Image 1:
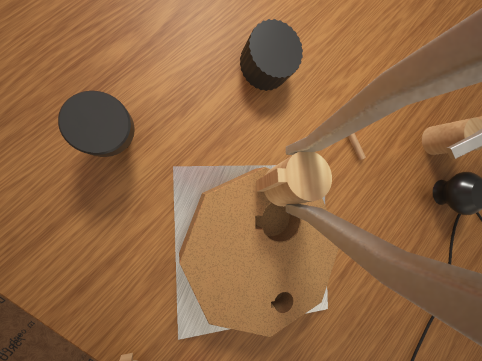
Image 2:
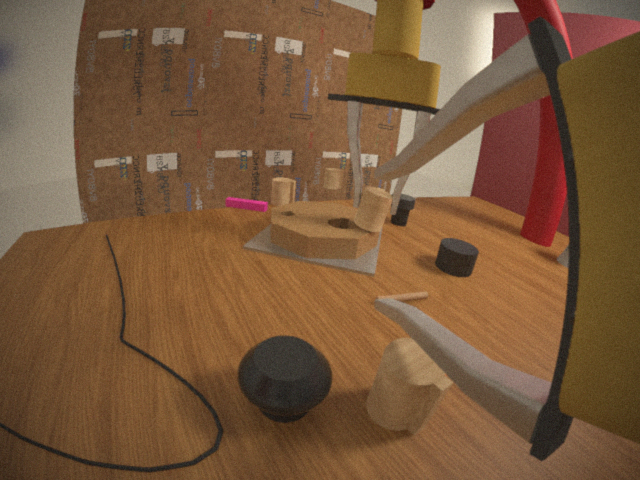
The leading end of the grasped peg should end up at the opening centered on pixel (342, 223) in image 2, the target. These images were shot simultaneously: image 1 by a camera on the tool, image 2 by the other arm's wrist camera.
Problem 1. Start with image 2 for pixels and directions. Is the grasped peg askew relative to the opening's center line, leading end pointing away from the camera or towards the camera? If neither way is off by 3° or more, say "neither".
neither

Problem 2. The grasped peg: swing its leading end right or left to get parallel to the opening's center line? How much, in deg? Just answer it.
Right, 11°

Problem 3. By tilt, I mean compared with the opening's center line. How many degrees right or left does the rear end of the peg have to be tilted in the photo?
11° left.

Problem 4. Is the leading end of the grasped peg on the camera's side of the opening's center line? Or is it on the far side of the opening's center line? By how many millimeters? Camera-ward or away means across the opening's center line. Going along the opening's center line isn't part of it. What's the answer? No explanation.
Camera's side, 2 mm

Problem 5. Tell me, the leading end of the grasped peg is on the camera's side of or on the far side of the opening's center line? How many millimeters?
Camera's side, 2 mm

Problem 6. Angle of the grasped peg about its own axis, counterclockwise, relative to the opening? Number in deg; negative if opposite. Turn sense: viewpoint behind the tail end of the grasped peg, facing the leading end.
-2
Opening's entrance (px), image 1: [281, 220]
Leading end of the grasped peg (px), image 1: [282, 185]
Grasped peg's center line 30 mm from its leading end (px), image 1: [302, 177]
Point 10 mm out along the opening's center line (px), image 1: [287, 223]
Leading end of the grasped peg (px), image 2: [367, 225]
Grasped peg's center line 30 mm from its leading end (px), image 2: [377, 199]
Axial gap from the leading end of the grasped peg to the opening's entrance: 3 mm
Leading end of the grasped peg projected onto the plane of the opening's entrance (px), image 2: [366, 227]
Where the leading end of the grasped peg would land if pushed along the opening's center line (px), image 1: [280, 185]

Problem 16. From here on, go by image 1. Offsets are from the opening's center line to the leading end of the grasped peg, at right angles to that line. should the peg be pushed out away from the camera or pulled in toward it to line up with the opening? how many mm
pushed out away from the camera, 7 mm

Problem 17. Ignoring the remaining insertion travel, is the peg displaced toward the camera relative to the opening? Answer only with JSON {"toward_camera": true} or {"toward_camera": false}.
{"toward_camera": true}

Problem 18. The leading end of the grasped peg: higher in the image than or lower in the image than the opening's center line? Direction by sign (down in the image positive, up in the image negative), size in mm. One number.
-25

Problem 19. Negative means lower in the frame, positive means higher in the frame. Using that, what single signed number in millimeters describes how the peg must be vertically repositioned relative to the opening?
-25 mm
